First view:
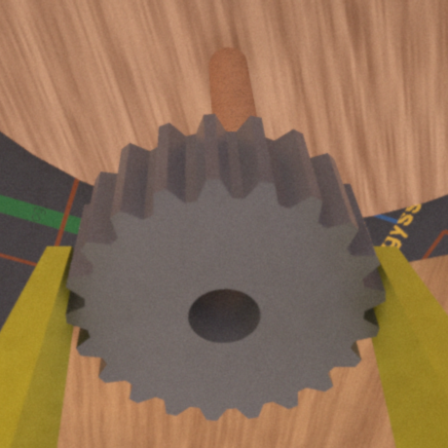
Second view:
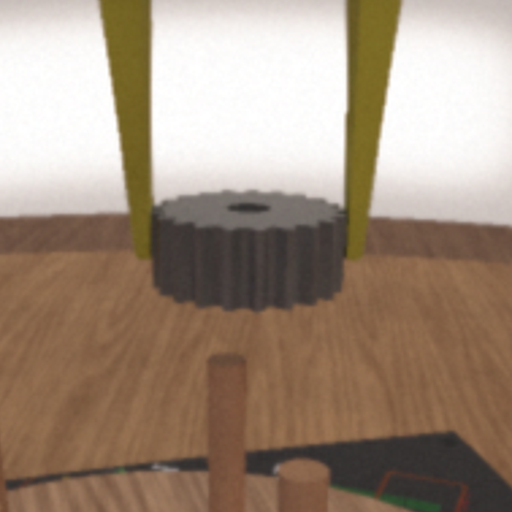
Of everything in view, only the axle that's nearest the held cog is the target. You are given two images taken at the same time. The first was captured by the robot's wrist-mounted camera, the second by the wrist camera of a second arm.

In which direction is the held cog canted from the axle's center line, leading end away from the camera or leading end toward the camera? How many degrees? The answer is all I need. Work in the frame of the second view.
Away, 1°
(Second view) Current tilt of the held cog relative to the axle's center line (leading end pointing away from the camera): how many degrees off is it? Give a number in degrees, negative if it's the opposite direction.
1
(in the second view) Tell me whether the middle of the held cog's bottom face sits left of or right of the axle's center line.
Right
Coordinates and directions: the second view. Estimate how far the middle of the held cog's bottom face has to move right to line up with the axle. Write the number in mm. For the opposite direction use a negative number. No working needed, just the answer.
-5.8
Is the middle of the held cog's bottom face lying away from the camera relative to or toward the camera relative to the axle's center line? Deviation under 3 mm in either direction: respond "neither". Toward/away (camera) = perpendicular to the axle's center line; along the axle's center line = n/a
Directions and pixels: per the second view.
neither
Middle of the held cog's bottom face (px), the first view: (219, 241)
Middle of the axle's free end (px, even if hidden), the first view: (242, 183)
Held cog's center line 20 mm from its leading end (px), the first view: (224, 315)
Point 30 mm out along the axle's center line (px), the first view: (254, 274)
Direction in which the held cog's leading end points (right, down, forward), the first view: [0.00, -0.61, 0.79]
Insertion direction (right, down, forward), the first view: [0.00, -0.62, 0.79]
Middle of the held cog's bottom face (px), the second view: (248, 282)
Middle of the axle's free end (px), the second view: (226, 359)
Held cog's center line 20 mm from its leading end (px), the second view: (248, 209)
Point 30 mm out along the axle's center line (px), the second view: (225, 253)
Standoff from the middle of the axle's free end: 22.4 mm
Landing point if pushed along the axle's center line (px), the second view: (247, 361)
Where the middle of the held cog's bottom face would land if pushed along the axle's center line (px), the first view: (215, 177)
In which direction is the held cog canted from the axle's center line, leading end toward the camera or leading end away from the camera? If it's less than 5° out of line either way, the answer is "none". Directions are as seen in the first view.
none
